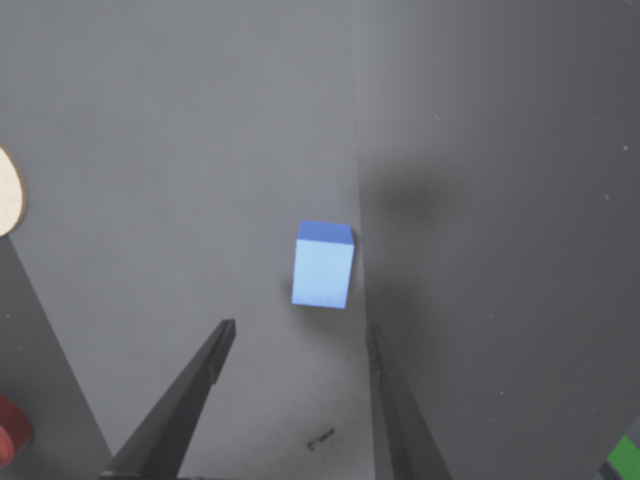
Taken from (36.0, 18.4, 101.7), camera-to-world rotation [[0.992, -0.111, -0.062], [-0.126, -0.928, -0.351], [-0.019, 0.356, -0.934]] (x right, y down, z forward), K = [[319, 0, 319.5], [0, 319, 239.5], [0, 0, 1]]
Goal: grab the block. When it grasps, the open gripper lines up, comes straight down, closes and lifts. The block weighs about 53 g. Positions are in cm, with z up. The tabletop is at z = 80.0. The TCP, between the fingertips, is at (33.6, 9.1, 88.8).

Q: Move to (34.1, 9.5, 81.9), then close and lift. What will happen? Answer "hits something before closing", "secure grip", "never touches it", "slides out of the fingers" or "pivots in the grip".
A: secure grip

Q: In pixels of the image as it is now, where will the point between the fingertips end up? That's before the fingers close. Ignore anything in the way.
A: (314, 260)

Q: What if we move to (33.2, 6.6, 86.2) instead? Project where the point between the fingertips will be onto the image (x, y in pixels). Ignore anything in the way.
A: (302, 337)

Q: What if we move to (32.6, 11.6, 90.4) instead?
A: (263, 304)
